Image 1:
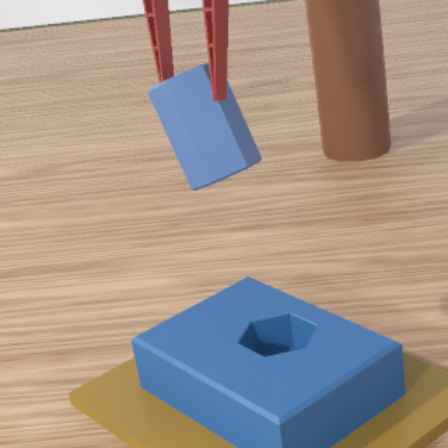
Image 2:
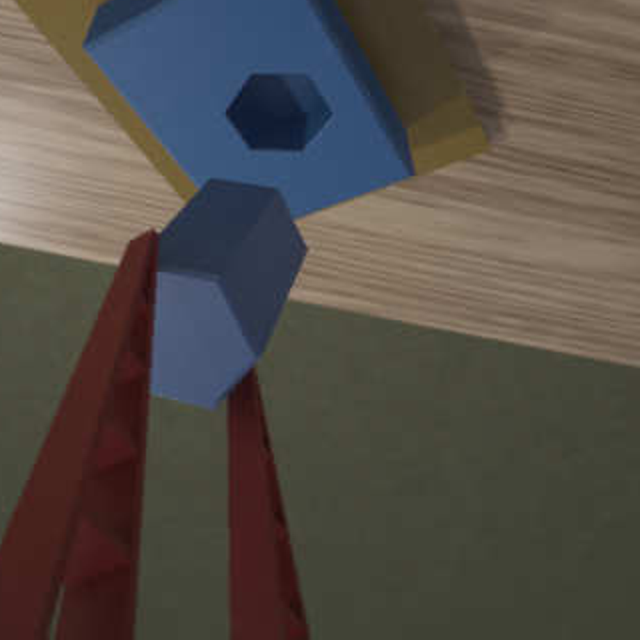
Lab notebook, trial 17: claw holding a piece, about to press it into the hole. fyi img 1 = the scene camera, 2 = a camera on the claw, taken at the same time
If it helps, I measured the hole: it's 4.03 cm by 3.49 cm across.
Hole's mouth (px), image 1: (277, 333)
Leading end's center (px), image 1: (227, 176)
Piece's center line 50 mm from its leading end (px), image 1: (184, 79)
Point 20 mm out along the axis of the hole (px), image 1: (272, 298)
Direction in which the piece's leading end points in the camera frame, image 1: [0.40, 0.91, 0.11]
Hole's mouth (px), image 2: (279, 114)
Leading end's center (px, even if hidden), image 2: (241, 236)
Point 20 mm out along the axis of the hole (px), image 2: (279, 148)
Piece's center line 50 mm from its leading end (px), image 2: (177, 333)
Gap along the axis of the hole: 80.4 mm
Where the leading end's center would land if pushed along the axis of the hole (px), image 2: (250, 72)
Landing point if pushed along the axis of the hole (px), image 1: (249, 320)

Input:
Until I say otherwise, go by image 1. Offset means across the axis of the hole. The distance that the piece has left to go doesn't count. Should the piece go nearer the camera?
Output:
Yes

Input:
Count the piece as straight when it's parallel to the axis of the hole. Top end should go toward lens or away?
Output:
toward

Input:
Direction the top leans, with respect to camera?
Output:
Away from the camera.

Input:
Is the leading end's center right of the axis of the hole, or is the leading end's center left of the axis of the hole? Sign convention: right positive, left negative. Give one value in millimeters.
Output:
-13.1

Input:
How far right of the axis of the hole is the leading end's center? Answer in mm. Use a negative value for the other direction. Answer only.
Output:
-13.1

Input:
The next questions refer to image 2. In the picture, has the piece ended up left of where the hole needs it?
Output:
Yes

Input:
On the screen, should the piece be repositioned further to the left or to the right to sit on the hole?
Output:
It should be repositioned further to the right.
